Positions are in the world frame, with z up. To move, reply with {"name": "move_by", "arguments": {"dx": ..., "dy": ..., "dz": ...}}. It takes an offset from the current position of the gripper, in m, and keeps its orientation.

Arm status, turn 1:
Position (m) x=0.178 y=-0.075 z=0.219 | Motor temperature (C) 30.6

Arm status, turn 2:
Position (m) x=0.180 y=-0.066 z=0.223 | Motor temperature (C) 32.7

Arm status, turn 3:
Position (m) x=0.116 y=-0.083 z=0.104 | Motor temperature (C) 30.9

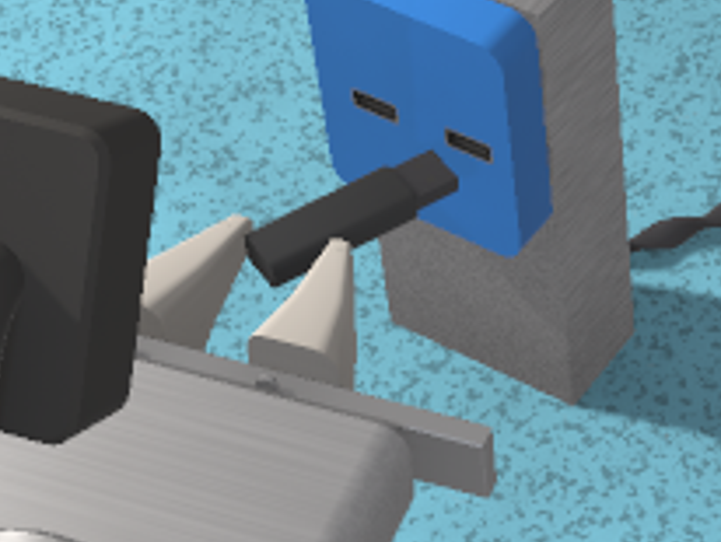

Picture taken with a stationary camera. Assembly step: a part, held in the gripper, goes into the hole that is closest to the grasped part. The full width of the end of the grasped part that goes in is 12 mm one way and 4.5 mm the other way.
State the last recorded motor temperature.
30.9 C

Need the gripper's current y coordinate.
-0.083 m

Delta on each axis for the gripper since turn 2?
x=-0.064 y=-0.017 z=-0.119
